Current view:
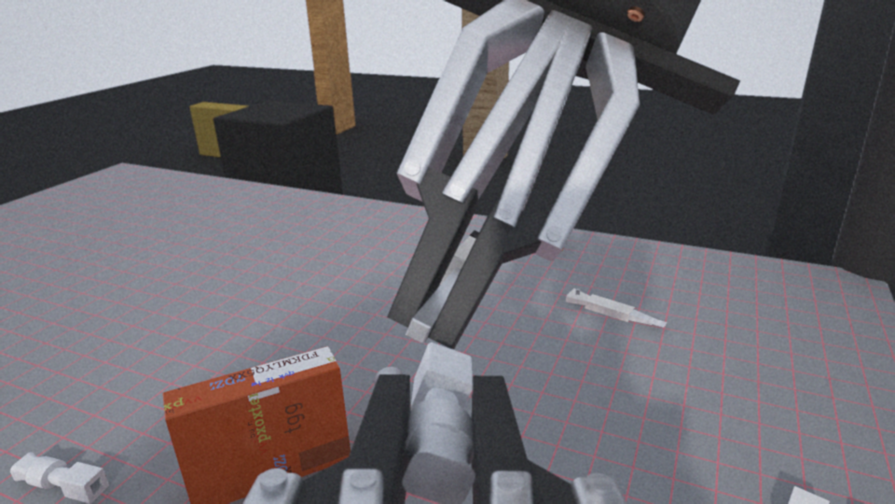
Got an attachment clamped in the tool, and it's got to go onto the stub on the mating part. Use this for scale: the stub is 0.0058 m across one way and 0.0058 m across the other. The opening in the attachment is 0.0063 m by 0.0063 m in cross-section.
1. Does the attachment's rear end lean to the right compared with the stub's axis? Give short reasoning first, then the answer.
Leading end at (442,368)
30 mm back along its center line: (440,429)
If it were straight, that would be at (410,422)
The difference has a component of 29.2 px to the right
At about 4.21 px/mm, that's 29.2 / 4.21 = 6.9 mm
Its rear end leans asin(6.9 / 30) = 13° that way, so its leading end points to the left
=> yes
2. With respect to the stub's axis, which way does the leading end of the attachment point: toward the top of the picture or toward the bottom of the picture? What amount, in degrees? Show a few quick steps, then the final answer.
Leading end at (442,368)
30 mm back along its center line: (440,429)
If it were straight, that would be at (410,422)
The difference has a component of 5.1 px toward the bottom of the picture
At about 3.89 px/mm, that's 5.1 / 3.89 = 1.3 mm
Its rear end leans asin(1.3 / 30) = 2° that way, so its leading end points toward the top of the picture
=> 2° up
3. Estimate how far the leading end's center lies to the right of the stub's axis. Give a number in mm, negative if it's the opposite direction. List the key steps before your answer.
Leading end at (442,368), stub at (417,331)
Gap along the axis ≈ 3.4 mm
Pushed straight on, it lands at (445,362)
Its miss has a component of 27.9 px to the right
Scale that way ≈ 3.43 px/mm
Offset = 27.9 / 3.43 = 8.1 mm
=> 8.1
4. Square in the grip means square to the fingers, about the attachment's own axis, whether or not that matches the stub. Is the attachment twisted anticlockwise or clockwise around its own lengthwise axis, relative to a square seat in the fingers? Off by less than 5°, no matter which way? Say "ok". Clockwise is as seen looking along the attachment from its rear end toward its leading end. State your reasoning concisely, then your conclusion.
Across its leading end, its midline runs from (421,360) to (463,375)
Square in the fingers, that would run from (419,367) to (465,368)
So it's rolled about 20° clockwise
=> clockwise
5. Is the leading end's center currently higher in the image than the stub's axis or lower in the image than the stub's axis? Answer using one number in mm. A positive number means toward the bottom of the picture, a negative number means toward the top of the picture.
8.6
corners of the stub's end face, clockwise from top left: (412,320), (428,328), (422,342), (406,335)
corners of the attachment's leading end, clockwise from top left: (429,341), (472,356), (455,394), (413,379)
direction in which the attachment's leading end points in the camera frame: [0.01, -0.30, 0.96]
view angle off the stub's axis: 27°
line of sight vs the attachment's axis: 28°
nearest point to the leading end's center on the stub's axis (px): (414,336)
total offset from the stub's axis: 11.9 mm
